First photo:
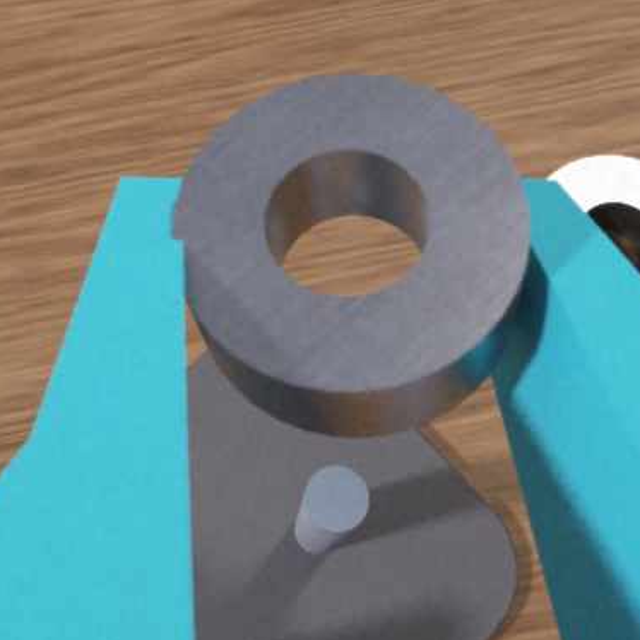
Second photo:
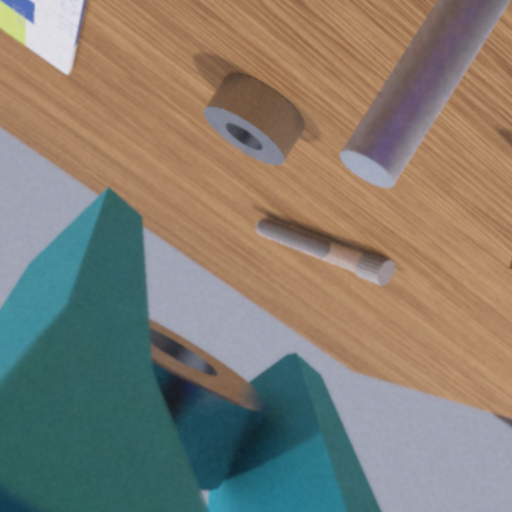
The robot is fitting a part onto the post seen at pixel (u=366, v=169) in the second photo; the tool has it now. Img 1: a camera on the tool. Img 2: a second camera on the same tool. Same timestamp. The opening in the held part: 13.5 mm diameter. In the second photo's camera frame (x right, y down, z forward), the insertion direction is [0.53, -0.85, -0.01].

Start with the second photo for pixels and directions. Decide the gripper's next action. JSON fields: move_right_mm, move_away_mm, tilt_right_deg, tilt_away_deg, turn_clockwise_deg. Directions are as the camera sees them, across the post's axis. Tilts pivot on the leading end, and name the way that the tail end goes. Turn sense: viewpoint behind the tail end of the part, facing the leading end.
{"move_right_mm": 8.1, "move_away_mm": -14.5, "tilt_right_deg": -1, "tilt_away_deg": -11, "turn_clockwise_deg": 0}
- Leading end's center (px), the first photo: [353, 281]
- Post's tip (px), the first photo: [336, 498]
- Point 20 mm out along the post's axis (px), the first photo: [348, 479]
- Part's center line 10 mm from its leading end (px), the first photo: [347, 232]
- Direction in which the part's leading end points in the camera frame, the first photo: [0.16, 0.50, 0.85]
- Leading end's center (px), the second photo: [172, 348]
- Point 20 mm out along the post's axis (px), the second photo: [270, 321]
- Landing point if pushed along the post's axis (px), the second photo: [288, 165]
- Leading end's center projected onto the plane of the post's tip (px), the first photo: [336, 346]
